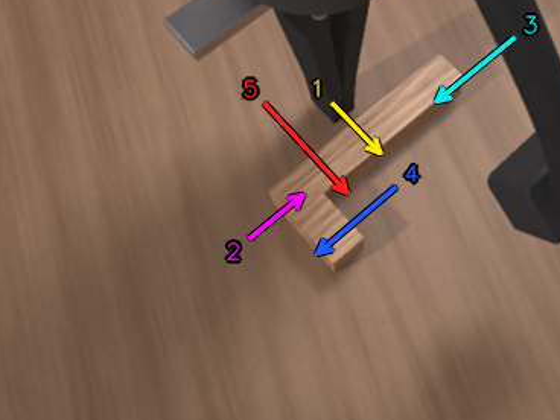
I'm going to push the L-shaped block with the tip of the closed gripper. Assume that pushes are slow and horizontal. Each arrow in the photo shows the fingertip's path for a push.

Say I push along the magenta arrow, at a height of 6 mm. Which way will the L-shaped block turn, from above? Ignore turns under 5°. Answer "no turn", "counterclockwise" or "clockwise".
no turn
